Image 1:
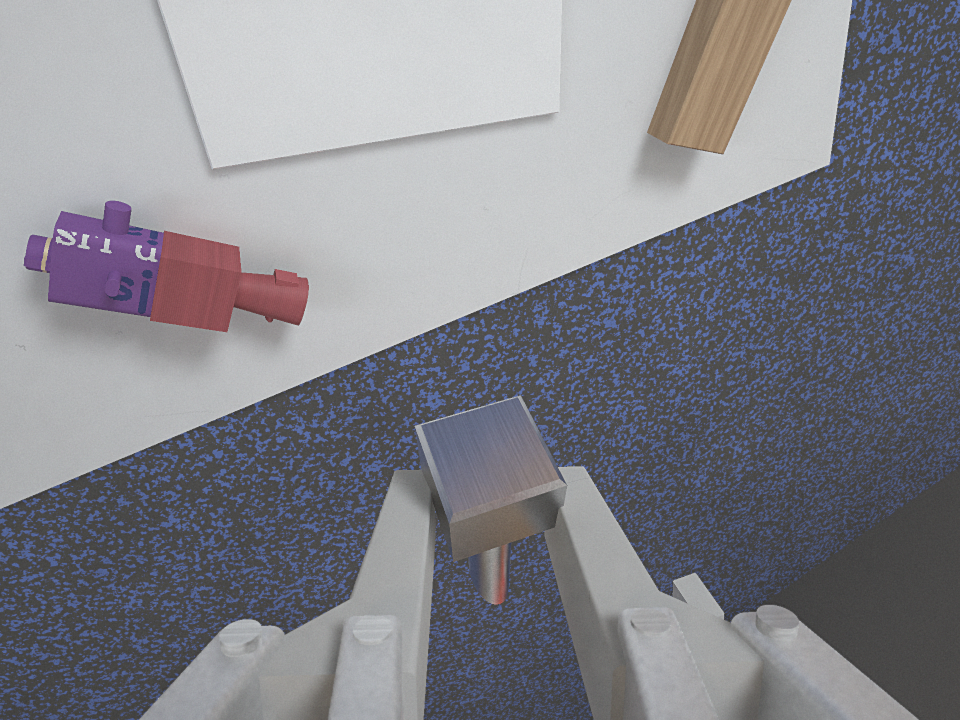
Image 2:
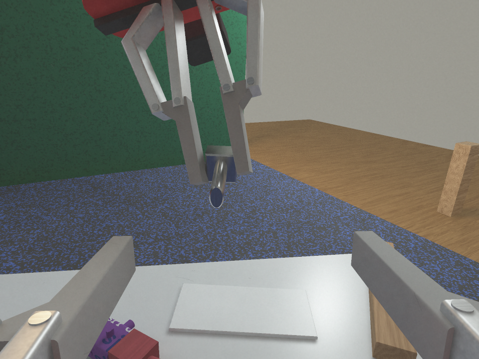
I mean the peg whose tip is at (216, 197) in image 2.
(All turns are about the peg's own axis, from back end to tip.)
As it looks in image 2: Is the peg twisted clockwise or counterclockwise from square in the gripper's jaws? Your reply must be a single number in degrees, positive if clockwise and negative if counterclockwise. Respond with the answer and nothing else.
18
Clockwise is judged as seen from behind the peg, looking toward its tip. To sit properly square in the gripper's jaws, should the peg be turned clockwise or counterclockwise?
clockwise
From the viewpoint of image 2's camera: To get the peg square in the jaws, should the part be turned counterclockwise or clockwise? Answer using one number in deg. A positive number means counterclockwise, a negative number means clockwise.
18
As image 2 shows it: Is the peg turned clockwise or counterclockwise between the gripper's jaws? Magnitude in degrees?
18° clockwise
